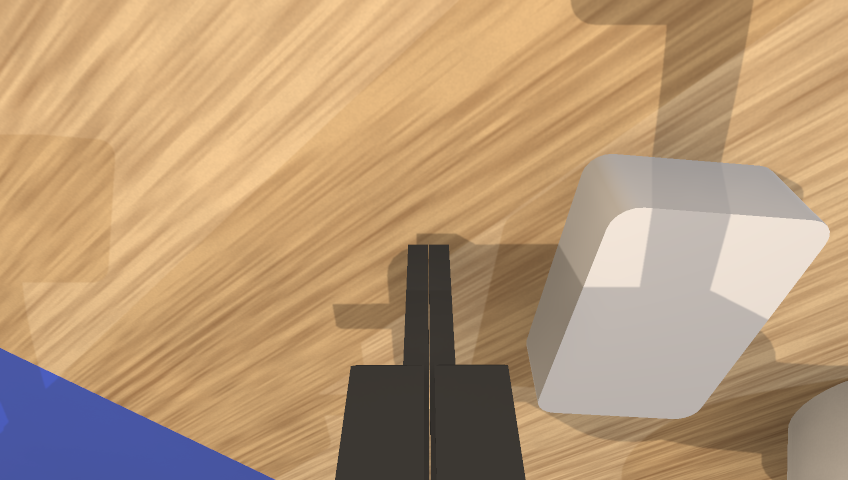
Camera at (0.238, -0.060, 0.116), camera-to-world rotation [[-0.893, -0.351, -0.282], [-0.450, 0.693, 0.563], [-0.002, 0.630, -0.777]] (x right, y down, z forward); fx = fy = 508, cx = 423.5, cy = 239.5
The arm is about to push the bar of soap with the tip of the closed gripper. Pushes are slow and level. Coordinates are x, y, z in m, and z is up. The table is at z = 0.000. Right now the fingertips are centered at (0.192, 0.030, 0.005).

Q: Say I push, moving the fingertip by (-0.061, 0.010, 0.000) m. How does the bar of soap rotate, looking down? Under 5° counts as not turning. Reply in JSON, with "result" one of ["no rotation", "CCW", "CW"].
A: {"result": "CCW"}

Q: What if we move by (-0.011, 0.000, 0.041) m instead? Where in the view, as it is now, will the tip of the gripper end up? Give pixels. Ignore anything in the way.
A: (469, 404)
